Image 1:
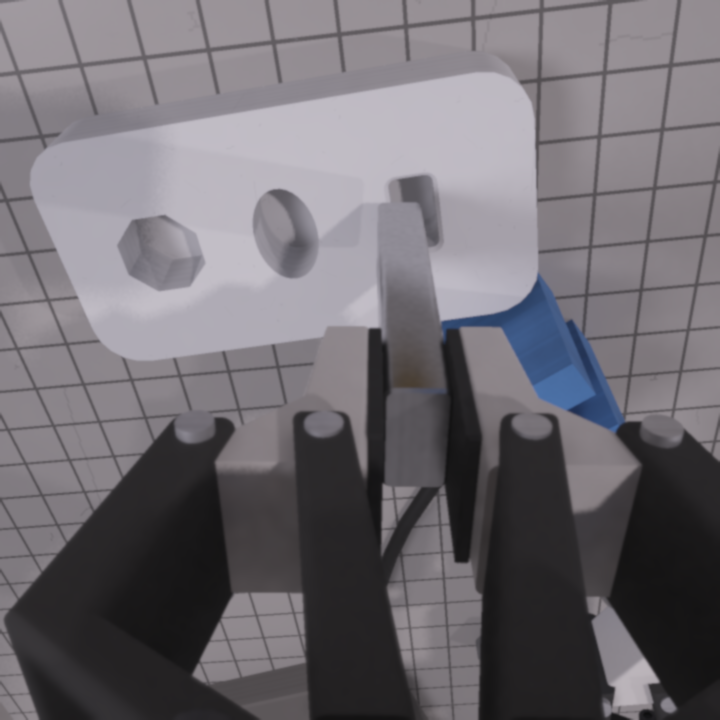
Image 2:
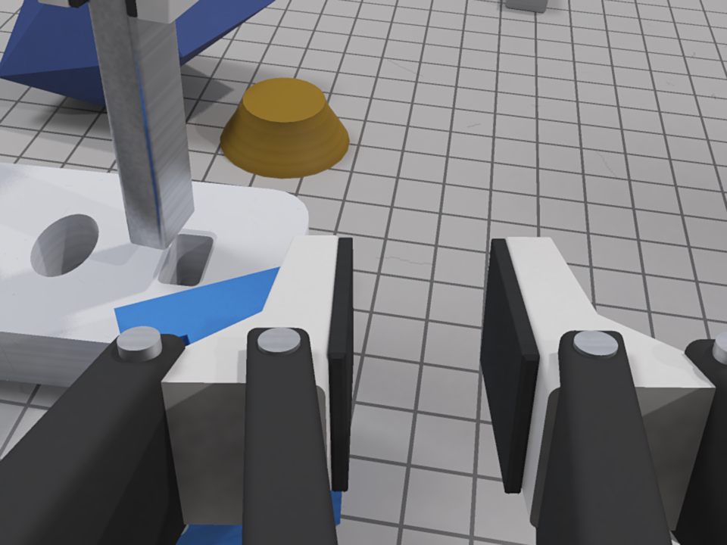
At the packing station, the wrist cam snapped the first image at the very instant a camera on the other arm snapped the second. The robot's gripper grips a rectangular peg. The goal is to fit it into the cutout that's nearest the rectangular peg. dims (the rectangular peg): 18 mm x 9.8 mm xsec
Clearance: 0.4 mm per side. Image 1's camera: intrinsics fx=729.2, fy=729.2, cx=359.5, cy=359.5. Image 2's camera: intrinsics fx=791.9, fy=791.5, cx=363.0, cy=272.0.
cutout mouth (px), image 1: (414, 215)
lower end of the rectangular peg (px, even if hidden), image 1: (398, 239)
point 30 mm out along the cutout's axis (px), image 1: (423, 277)
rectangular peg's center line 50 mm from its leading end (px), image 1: (408, 355)
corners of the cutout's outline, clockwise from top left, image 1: (387, 182), (432, 175), (440, 247), (397, 254)
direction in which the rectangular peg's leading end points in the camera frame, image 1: [0.01, -0.53, 0.85]
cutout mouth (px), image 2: (186, 256)
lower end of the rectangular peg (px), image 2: (163, 226)
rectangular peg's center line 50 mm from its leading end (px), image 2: (136, 32)
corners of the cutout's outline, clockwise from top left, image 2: (175, 230), (215, 234), (197, 284), (155, 280)
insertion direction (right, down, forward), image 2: [-0.05, 0.71, 0.70]
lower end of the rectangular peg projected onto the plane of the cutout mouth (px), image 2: (168, 256)
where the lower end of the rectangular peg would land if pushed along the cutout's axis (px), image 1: (396, 220)
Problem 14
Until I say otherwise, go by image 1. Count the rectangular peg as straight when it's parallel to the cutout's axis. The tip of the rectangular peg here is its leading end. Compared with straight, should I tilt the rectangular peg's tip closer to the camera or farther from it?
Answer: Closer to the camera.
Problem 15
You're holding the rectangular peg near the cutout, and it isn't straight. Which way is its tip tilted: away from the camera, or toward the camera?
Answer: away
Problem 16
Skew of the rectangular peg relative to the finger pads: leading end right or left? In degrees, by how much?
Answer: 0°
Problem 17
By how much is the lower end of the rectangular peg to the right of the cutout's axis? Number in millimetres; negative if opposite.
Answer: -4.4
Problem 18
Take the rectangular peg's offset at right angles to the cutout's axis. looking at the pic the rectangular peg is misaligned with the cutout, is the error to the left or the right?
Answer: to the left
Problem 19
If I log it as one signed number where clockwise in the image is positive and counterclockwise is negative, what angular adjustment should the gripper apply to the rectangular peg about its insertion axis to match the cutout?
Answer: -9°
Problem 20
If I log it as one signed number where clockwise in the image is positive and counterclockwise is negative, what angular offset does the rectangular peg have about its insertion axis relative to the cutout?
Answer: 9°
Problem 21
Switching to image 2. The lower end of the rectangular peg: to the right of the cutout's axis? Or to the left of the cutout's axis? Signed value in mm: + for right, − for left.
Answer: -4.3
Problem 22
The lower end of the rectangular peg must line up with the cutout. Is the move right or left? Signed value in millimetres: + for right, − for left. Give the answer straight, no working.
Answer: +4.3
